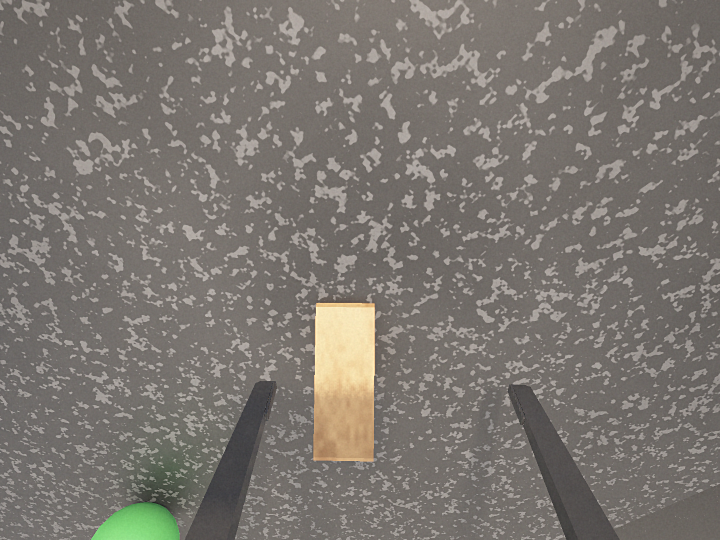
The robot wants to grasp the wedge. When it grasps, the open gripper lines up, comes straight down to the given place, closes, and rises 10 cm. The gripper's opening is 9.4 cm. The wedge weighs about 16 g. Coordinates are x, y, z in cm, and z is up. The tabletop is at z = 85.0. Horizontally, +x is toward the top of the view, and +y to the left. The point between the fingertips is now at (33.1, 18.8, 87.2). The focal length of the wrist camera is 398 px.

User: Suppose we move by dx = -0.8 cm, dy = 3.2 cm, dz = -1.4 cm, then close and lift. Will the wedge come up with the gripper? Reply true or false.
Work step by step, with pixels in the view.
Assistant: Open fingertips: (215, 372) and (424, 375)
Their height above the table: 0.8 cm
Way in: clear.
The fingers overlap it by 1.9 cm from their tips.
Width at the pads: 2.4 cm
Once gripped, the pads press on it head-on.
Weight: about 16 g
Center of mass: (345, 383), 0.0 cm horizontally from the middle of where it's gripped
The pads can hold that.
Answer: true
